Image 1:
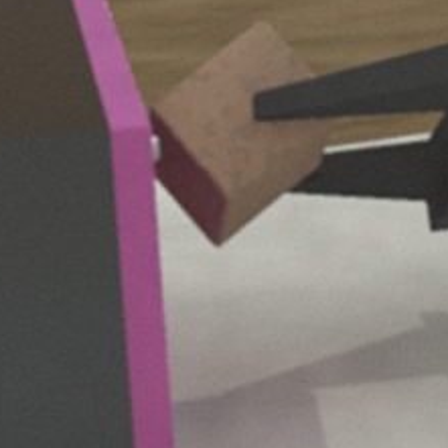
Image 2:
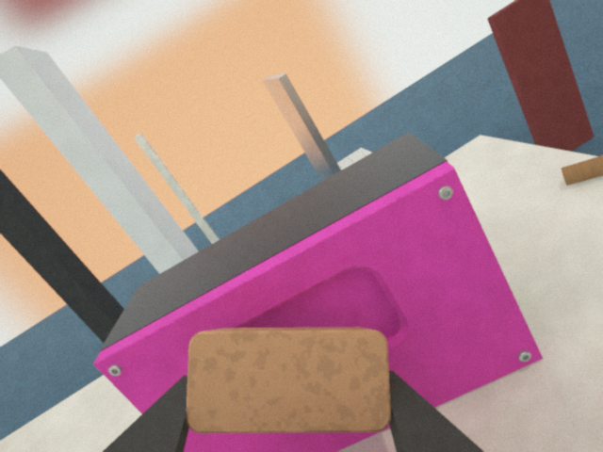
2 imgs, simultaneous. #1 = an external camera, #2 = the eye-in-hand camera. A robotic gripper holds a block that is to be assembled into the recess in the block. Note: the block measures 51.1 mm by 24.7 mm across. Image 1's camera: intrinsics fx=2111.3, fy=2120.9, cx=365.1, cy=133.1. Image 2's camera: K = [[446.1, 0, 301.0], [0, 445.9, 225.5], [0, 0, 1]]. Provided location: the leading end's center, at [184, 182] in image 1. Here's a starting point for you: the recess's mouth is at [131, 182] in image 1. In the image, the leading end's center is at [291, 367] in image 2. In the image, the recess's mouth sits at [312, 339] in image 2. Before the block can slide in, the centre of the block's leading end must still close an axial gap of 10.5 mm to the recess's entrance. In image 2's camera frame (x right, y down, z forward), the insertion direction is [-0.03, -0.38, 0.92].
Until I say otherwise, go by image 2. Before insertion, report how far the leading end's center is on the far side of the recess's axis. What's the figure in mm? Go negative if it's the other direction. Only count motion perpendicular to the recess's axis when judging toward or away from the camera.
2.6
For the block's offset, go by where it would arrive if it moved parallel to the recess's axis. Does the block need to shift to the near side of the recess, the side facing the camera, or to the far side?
near
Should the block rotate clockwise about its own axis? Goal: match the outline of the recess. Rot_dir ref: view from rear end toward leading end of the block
no
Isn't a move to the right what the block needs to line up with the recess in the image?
Yes
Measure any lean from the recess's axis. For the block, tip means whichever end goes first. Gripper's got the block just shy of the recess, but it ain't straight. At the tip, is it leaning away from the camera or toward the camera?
Away
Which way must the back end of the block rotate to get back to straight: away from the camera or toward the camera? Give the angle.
Away from the camera, 34°
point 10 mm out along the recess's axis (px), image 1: [178, 177]
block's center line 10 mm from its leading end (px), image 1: [221, 152]
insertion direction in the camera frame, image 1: [-0.98, 0.09, -0.17]
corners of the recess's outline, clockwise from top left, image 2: [214, 343], [367, 263], [409, 334], [264, 404]
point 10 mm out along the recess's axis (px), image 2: [314, 358]
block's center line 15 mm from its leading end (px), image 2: [289, 373]
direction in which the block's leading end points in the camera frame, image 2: [0.00, 0.20, 0.98]
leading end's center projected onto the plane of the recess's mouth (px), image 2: [290, 346]
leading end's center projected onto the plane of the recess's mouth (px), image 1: [134, 187]
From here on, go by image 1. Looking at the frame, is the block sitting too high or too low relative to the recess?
Too low
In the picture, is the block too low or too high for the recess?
It's too low in the picture.
